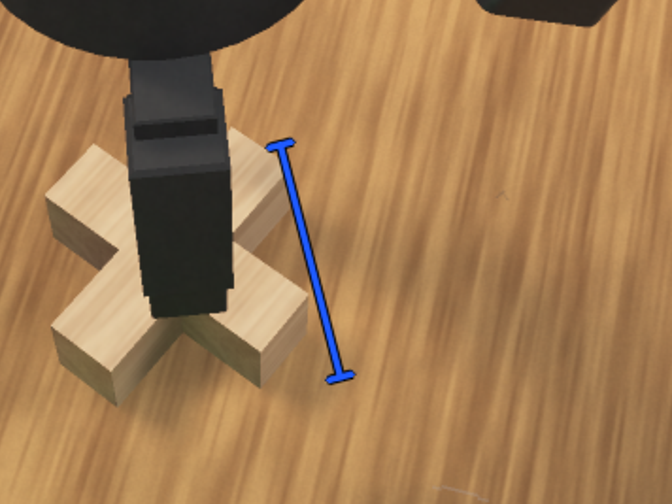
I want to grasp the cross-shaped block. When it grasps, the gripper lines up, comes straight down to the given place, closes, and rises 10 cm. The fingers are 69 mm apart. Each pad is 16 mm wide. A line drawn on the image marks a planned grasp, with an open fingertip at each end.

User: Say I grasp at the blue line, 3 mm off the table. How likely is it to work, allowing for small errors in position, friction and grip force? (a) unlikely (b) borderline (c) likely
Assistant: a
